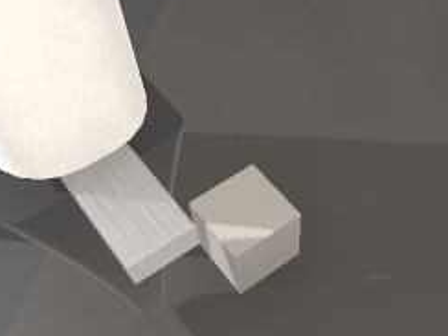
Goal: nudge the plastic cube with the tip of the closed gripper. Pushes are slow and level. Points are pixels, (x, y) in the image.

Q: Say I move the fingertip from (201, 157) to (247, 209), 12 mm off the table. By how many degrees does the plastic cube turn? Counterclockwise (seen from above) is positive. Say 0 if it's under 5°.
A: -16
